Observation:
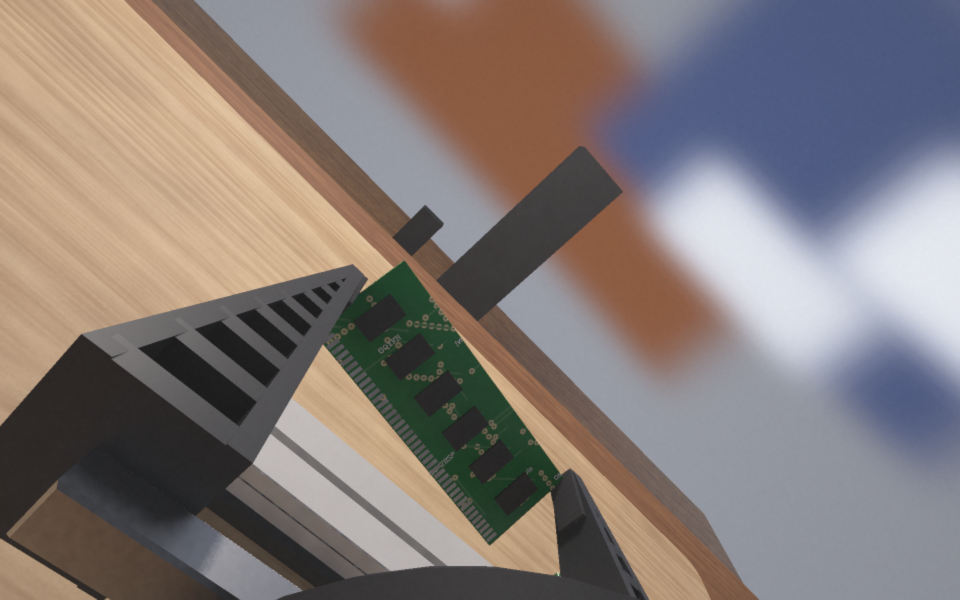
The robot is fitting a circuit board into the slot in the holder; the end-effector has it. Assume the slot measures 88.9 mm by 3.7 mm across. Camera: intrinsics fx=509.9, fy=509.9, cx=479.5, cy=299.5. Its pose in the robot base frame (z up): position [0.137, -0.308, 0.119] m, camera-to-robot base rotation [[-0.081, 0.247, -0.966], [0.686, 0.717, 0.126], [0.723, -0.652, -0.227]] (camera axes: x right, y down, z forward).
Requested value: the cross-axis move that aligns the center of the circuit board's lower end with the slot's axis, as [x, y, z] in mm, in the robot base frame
[-2.5, 4.2, 0.0]

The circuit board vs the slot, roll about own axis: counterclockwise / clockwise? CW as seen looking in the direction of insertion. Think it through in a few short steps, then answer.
Across its leading end, its midline runs from (315, 335) to (485, 540)
Matched to the slot, that would run from (315, 334) to (486, 542)
So it's rolled about 2° counterclockwise
So: Counterclockwise

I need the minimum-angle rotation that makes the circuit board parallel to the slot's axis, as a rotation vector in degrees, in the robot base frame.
[7, 23, 0]

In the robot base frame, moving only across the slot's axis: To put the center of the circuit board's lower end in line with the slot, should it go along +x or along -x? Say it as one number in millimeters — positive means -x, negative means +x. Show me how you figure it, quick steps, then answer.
Move down in the image ≈ 3.3 mm, along [0.26, 0.96, 0.00]
Move farther from the camera ≈ 3.5 mm, along [-0.96, 0.26, 0.00]
x: 3.3 × 0.26 + 3.5 × -0.96 = -2.5 mm
So: 2.5

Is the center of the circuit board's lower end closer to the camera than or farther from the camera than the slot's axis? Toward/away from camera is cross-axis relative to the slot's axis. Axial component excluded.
Closer

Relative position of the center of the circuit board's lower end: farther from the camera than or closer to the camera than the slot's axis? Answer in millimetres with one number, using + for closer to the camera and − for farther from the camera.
3.5

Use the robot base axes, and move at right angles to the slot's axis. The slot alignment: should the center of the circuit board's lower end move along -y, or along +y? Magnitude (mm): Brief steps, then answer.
Move down in the image ≈ 3.3 mm, along [0.26, 0.96, 0.00]
Move farther from the camera ≈ 3.5 mm, along [-0.96, 0.26, 0.00]
y: 3.3 × 0.96 + 3.5 × 0.26 = 4.1 mm
So: +y, 4.1 mm

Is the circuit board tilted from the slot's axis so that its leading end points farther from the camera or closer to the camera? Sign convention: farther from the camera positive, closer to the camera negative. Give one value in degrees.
-24

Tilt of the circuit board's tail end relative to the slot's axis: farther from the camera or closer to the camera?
Farther
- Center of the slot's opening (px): (359, 499)
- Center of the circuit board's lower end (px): (406, 445)
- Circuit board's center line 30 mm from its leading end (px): (486, 379)
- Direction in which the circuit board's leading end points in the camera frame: [-0.77, 0.60, -0.19]
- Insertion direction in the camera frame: [-0.72, 0.65, 0.23]
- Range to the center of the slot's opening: 17.3 cm
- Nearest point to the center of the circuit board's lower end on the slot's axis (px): (418, 450)
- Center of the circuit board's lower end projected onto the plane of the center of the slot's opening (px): (346, 495)
